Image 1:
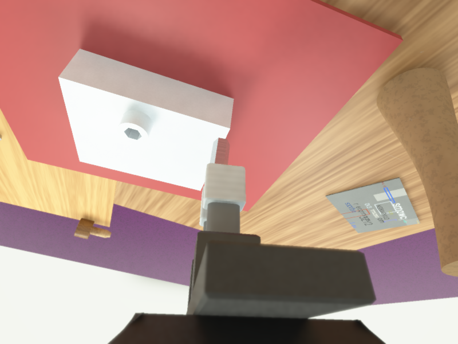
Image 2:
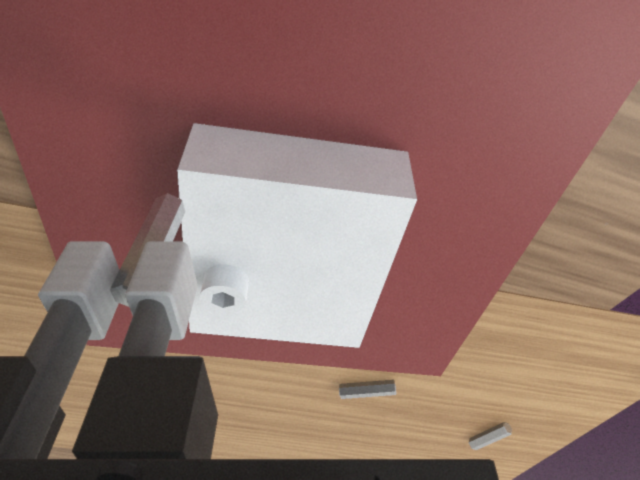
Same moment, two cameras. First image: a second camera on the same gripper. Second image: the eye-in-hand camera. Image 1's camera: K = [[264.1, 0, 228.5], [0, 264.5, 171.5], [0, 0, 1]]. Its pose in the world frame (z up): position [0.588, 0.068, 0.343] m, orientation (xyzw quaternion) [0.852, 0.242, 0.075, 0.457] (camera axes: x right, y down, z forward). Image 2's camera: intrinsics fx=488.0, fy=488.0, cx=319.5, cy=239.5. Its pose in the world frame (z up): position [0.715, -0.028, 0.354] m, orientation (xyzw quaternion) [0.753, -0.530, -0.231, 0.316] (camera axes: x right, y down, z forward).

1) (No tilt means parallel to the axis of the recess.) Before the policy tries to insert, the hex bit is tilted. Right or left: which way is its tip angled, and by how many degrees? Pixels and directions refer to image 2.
Right, 5 degrees
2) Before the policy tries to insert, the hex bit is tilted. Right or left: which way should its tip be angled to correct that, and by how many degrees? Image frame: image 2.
Left, 5 degrees
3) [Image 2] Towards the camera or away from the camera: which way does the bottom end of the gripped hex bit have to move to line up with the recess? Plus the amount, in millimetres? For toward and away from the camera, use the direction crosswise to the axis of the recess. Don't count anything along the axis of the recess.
37.9 mm away
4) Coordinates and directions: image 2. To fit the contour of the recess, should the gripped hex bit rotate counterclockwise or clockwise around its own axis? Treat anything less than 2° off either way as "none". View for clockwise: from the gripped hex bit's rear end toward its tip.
clockwise
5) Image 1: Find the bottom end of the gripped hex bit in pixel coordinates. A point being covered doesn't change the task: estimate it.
x=221, y=142
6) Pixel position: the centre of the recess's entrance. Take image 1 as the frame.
x=132, y=134
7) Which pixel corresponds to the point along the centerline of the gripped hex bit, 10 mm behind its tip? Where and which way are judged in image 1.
x=219, y=158
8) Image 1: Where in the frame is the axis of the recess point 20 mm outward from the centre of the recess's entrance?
x=119, y=167
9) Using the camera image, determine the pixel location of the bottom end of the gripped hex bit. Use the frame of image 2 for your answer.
x=171, y=203
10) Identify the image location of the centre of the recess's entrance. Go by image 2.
x=222, y=300
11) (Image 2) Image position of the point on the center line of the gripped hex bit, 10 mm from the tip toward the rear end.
x=158, y=231
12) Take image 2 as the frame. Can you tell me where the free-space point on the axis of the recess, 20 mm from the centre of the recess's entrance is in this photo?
x=212, y=355
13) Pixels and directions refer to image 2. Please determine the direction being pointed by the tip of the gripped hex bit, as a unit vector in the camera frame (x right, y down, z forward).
[0.10, -0.72, 0.69]
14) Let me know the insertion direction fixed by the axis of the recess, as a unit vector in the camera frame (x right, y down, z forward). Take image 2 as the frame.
[0.01, -0.72, 0.69]
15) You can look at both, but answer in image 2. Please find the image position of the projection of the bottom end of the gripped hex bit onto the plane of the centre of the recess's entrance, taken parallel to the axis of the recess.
x=172, y=200
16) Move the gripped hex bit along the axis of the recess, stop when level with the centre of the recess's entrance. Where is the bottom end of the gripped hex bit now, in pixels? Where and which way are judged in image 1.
x=222, y=140
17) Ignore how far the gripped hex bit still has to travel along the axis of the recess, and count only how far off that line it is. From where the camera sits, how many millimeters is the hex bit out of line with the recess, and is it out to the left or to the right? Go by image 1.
40.7 mm, to the right
